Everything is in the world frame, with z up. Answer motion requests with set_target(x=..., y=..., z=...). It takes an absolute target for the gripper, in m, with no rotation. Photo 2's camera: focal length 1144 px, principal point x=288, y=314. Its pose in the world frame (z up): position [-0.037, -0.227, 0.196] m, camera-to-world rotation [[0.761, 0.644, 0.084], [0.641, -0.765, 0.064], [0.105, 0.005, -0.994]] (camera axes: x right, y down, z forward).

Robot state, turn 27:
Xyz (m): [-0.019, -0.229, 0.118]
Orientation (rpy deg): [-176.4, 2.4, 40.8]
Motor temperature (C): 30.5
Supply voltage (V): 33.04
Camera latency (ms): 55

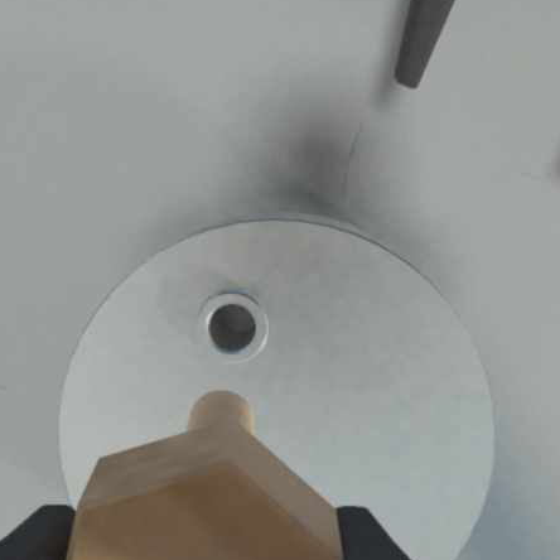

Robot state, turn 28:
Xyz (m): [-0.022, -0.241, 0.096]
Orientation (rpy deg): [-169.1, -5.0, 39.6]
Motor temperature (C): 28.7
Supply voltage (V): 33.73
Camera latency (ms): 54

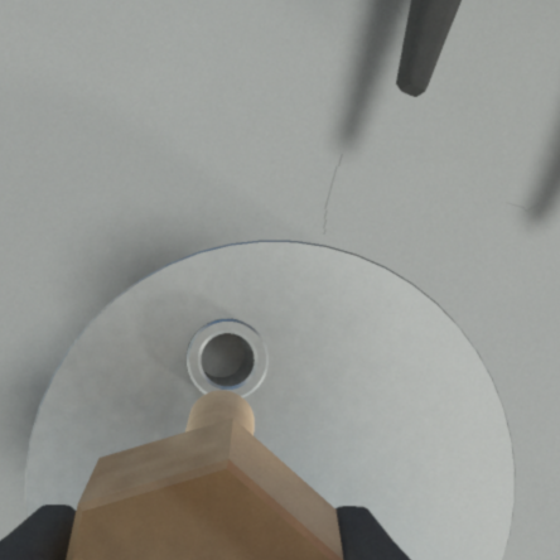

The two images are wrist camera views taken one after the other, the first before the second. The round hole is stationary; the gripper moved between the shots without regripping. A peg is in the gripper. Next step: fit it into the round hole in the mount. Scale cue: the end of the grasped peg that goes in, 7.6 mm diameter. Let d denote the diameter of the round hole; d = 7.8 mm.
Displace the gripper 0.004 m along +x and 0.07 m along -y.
set_target(x=-0.018, y=-0.311, z=0.096)
